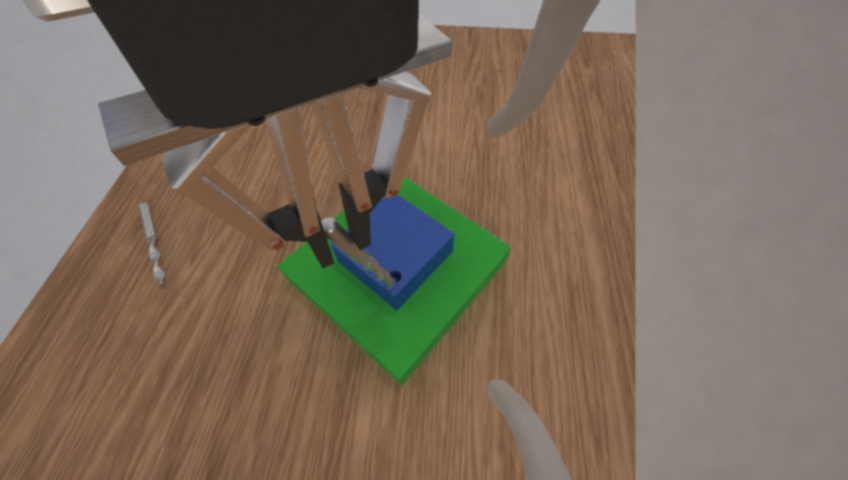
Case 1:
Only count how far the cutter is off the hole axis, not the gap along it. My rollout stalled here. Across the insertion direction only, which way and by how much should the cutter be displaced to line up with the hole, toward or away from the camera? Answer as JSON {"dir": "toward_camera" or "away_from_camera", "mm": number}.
{"dir": "away_from_camera", "mm": 6}

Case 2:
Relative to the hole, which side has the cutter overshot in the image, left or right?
Left

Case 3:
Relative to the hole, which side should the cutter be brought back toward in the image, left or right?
Right

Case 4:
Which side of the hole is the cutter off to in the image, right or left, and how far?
Left, 3 mm

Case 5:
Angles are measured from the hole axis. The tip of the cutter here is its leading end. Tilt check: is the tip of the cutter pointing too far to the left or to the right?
right

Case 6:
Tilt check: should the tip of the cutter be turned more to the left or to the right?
left

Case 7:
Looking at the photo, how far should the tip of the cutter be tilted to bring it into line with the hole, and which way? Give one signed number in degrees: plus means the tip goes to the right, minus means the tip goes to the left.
-14°

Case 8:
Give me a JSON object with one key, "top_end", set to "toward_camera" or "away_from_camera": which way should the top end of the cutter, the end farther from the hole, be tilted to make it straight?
{"top_end": "away_from_camera"}

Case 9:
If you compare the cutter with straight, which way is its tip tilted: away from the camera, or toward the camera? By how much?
Away from the camera, 6 degrees
